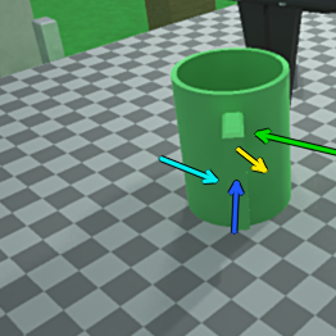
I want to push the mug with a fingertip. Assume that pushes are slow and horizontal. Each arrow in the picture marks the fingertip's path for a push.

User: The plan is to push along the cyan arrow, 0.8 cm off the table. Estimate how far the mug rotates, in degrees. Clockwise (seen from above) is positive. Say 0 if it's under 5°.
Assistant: 0

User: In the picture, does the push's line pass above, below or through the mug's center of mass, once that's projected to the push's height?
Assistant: Through it

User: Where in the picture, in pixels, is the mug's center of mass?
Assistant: (236, 148)
